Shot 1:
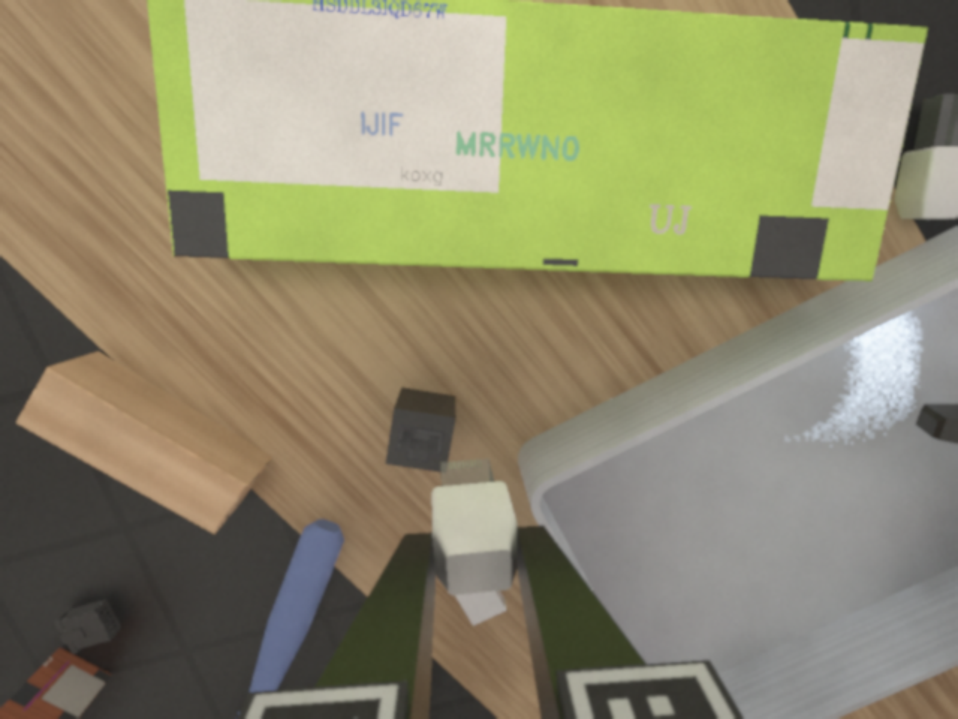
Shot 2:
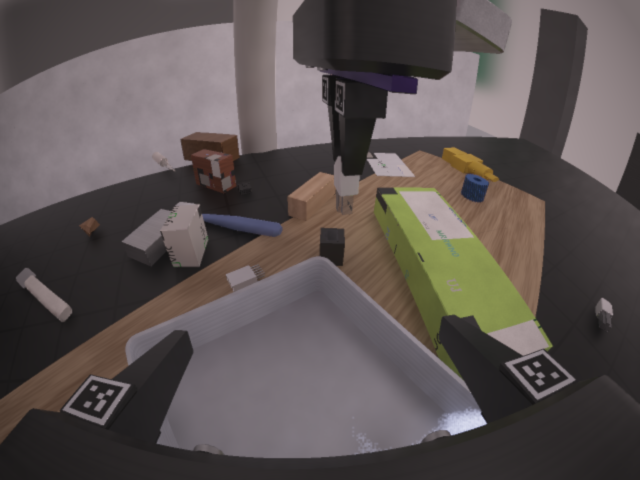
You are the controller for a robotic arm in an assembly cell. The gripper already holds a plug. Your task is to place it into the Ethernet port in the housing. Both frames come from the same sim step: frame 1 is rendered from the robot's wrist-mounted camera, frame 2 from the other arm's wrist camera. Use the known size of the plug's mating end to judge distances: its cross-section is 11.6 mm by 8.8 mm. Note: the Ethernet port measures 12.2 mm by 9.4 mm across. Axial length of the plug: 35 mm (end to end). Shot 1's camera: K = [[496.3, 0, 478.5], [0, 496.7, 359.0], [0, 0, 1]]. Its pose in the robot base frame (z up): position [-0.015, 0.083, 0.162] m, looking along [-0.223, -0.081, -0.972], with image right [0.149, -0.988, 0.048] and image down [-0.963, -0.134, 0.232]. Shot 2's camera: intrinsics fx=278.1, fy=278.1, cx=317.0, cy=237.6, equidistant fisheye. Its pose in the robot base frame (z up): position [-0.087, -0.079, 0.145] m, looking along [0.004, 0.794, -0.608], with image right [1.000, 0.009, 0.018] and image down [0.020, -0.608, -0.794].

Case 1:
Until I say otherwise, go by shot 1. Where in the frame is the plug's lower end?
[465, 472]
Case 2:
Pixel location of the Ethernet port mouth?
[420, 441]
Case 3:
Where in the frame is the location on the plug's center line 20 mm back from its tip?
[472, 521]
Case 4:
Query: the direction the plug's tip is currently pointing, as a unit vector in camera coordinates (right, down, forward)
[-0.10, -0.28, 0.96]
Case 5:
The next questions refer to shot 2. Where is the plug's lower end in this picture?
[345, 209]
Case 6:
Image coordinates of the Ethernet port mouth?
[332, 235]
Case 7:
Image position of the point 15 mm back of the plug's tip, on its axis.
[345, 189]
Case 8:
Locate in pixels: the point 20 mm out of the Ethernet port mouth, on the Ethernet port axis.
[333, 212]
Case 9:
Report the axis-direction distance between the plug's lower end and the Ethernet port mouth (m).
0.0299 m
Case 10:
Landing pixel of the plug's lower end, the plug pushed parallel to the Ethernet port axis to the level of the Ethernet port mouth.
[341, 245]
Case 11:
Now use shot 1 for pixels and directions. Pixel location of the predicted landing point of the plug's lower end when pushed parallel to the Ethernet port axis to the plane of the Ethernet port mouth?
[463, 427]
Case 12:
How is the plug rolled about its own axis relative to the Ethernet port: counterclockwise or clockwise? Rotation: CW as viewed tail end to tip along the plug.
counterclockwise
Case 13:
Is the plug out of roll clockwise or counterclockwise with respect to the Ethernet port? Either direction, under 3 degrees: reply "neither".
counterclockwise
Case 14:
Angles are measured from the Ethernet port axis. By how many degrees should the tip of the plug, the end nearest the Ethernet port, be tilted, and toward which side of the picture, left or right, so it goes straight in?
3° to the right
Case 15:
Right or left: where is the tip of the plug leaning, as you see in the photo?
left
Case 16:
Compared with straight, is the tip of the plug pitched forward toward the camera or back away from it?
The tip is pitched forward toward the camera.
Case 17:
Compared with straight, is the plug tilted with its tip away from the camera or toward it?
It's tilted with its tip toward the camera.
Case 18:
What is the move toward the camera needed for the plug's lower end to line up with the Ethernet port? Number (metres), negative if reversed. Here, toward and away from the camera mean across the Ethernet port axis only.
-0.0053
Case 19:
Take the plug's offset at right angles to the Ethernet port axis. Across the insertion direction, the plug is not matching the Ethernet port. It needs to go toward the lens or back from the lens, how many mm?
Back from the lens, 5.3 mm.
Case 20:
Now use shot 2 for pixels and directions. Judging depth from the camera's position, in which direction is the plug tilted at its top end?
Toward the camera's position
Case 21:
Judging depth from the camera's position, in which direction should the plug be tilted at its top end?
Away from the camera's position
